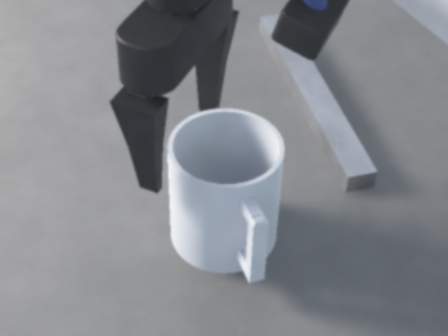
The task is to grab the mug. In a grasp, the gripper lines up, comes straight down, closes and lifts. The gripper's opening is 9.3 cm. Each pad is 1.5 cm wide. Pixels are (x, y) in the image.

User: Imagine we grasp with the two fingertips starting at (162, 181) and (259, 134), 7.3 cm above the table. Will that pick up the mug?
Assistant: Yes
